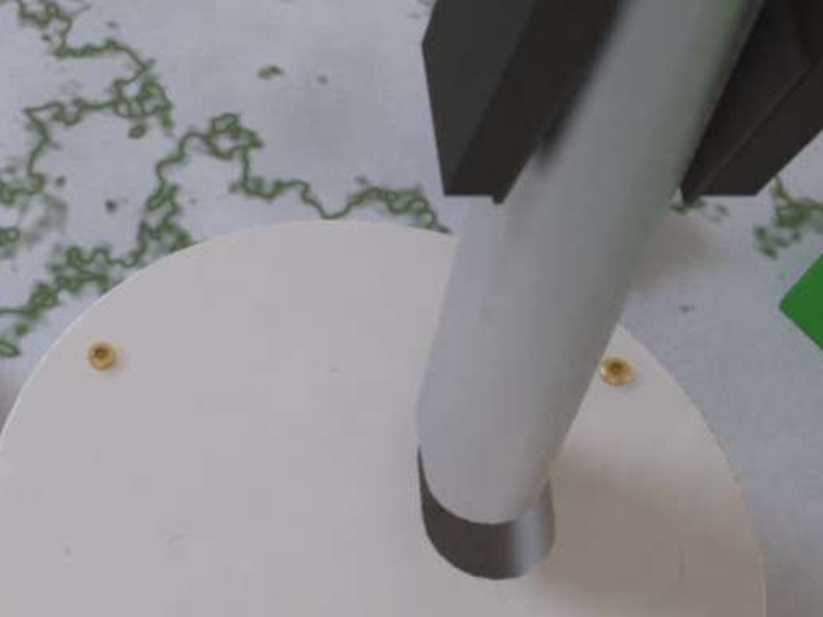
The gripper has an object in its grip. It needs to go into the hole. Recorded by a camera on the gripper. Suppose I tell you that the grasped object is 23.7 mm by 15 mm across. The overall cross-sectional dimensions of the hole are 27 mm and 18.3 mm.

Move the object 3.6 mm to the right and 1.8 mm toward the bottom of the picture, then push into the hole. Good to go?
Not yet. Swing the object's top 4° to the right and 6° toward the bottom of the picture, pivoting on its tip. Turn it 3° clockwise, as seen from its top. Then make that move, and guide it straight in.
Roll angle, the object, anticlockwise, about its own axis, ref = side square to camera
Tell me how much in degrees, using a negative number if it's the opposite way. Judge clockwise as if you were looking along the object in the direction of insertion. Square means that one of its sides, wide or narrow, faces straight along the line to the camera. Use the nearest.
25
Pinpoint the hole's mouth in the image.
(485, 490)
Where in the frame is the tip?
(477, 446)
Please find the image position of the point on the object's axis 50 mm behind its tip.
(568, 181)
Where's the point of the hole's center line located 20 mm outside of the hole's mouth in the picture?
(529, 425)
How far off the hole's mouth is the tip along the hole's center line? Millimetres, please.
10.4 mm
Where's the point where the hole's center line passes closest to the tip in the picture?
(506, 458)
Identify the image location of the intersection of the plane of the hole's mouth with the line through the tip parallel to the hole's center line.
(457, 479)
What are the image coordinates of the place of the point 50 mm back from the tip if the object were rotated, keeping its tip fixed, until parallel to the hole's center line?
(616, 221)
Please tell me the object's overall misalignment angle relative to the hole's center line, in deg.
7°
